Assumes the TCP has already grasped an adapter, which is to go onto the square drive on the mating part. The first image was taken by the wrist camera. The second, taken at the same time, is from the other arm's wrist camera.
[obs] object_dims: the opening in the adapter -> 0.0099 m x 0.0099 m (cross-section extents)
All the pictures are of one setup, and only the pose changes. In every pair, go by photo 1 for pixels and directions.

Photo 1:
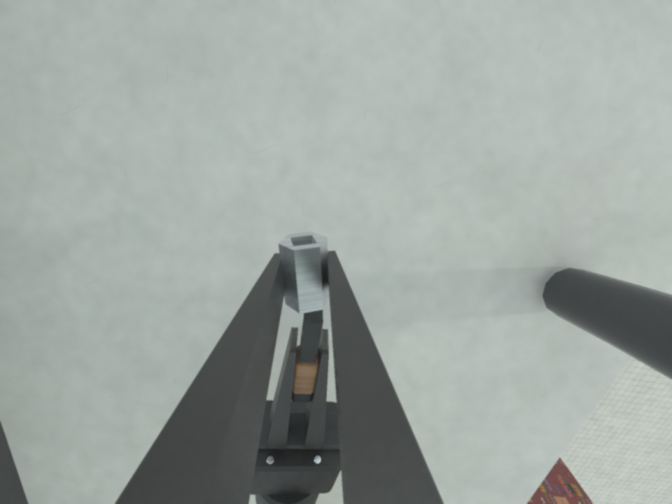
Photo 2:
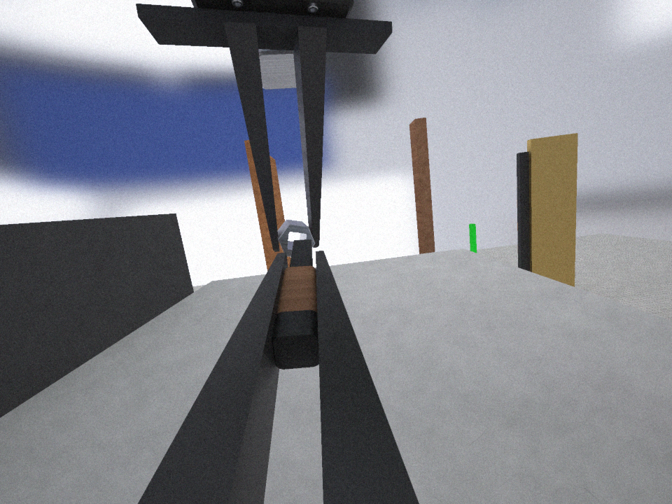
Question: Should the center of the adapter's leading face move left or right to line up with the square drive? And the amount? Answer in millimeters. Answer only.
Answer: Right, 3.7 mm

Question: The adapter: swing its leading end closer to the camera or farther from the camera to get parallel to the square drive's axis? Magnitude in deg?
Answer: Farther, 11.5°

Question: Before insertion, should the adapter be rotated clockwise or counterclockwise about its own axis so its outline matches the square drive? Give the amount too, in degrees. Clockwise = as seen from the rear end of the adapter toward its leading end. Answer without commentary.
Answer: Clockwise, 12.3°

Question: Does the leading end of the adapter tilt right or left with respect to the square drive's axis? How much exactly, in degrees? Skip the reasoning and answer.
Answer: Right, 9.8°

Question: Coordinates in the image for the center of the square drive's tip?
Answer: [313, 315]

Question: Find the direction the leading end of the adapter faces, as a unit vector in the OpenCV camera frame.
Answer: [0.02, 0.91, 0.42]

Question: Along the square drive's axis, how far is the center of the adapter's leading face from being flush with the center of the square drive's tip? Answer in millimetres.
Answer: 9.9 mm

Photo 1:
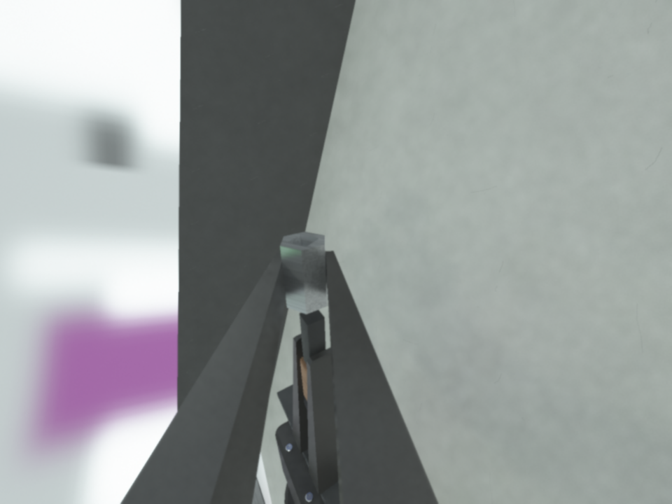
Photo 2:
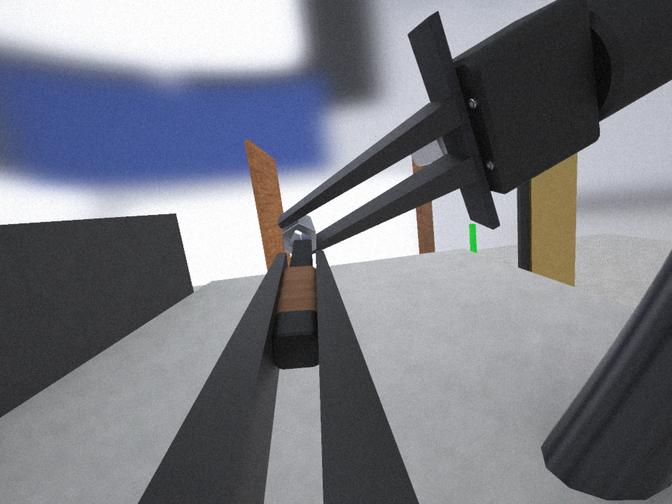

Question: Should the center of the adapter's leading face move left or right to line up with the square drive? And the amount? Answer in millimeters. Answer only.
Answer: Right, 1.4 mm

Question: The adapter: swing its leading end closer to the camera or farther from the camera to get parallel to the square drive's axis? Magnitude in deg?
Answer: Farther, 5.8°

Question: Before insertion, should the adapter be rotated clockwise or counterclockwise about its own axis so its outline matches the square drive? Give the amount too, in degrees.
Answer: Clockwise, 30.9°

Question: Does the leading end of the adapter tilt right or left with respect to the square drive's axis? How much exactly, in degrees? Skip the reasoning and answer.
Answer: Right, 0.1°

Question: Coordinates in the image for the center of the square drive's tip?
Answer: [311, 315]

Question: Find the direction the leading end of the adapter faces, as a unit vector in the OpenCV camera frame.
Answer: [0.02, 0.91, 0.42]

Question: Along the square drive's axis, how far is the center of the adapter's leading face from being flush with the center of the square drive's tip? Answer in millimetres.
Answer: 8.0 mm
